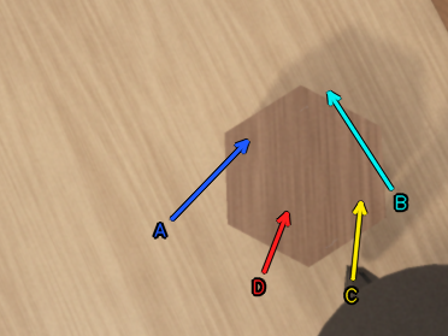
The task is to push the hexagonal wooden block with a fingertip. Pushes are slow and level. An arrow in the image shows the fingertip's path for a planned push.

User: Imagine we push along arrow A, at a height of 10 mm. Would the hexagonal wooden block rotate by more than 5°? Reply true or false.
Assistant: true
